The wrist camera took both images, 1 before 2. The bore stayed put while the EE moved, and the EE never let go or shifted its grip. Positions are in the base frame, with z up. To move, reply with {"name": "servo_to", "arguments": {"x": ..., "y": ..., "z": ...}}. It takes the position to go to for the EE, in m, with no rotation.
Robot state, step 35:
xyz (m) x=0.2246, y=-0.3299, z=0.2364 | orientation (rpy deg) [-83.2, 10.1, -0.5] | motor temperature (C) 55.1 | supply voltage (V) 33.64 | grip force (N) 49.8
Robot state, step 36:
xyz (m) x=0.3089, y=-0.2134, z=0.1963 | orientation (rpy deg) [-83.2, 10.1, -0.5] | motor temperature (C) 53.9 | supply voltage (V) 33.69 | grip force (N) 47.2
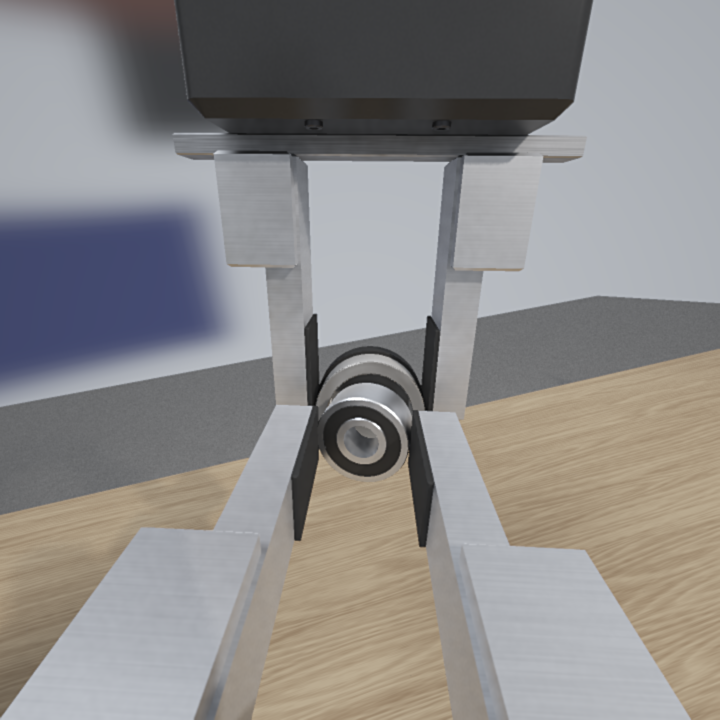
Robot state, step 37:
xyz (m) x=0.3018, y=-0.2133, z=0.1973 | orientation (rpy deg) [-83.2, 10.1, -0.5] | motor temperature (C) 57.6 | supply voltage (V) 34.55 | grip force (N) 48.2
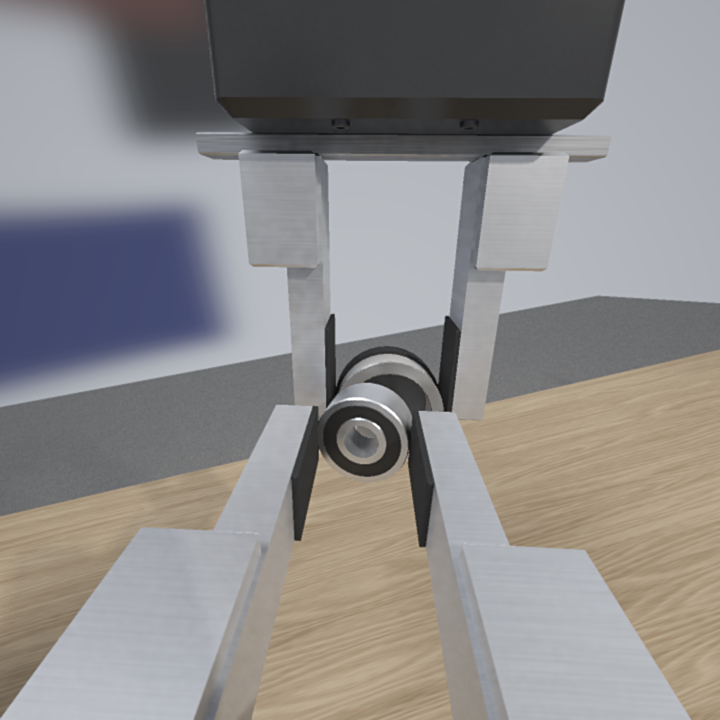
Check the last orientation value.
[-83.2, 10.1, -0.5]

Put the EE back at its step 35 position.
{"name": "servo_to", "arguments": {"x": 0.2246, "y": -0.3299, "z": 0.2364}}
